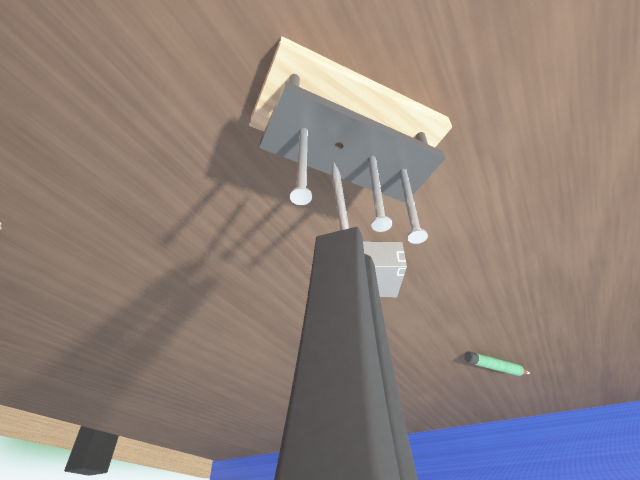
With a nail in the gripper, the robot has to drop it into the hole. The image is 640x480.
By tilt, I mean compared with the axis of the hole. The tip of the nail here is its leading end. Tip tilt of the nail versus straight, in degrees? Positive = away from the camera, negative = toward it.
-17°
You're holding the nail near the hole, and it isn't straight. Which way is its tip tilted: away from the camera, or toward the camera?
toward
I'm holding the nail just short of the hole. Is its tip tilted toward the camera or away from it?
Toward the camera.
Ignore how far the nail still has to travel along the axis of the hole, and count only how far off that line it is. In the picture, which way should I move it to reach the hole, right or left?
right
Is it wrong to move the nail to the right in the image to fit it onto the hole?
No
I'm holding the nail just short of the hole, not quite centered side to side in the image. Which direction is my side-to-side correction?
Rightward.
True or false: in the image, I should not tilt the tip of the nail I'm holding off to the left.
True
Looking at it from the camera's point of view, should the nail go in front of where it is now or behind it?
front
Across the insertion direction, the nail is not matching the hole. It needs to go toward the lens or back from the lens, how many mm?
Toward the lens, 1.5 mm.
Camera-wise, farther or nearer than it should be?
Farther
